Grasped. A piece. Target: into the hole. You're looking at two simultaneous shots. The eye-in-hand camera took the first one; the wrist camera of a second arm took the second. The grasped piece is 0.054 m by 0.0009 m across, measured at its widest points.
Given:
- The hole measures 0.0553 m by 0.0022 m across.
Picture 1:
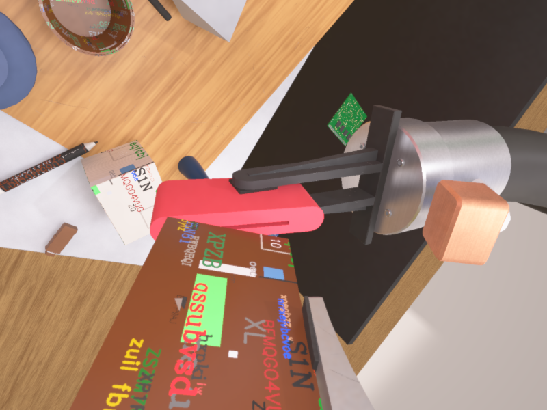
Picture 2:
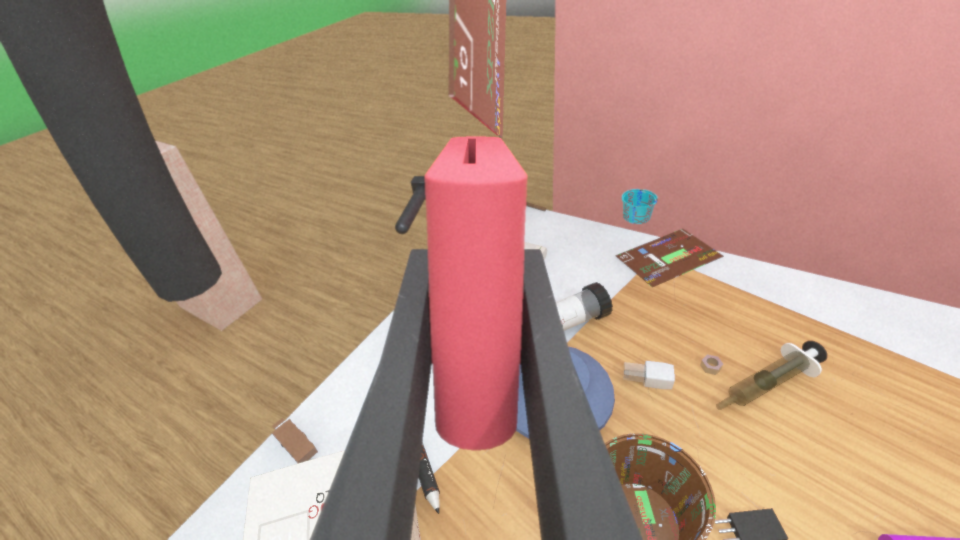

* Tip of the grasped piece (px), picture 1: (229, 228)
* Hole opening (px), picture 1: (232, 227)
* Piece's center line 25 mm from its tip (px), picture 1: (225, 262)
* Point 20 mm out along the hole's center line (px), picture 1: (238, 252)
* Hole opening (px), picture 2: (471, 147)
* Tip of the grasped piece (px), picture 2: (482, 122)
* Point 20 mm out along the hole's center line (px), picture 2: (470, 44)
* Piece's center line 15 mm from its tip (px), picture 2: (484, 48)
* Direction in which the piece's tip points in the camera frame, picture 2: [-0.02, 0.98, 0.18]
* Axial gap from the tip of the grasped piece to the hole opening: 5.1 mm
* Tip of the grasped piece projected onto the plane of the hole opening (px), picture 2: (482, 147)
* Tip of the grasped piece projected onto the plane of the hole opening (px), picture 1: (228, 223)
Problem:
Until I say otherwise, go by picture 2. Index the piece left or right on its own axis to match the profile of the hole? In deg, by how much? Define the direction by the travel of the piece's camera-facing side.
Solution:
Right, 12 degrees
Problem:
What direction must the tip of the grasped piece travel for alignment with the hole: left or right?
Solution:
Left
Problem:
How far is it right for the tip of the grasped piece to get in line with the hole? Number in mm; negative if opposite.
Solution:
-2.5
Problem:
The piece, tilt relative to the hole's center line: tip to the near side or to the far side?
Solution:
Near side
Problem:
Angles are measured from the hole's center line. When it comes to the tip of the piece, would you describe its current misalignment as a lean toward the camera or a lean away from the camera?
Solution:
Toward
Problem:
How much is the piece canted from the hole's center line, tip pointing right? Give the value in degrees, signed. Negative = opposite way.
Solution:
-1
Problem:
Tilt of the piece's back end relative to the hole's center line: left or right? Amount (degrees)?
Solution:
Right, 1 degree
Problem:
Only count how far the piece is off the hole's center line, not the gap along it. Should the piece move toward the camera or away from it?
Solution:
toward
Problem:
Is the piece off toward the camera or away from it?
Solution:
away
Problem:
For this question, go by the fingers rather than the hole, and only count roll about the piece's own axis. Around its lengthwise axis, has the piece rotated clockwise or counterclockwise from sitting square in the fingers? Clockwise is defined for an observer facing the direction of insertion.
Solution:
Clockwise
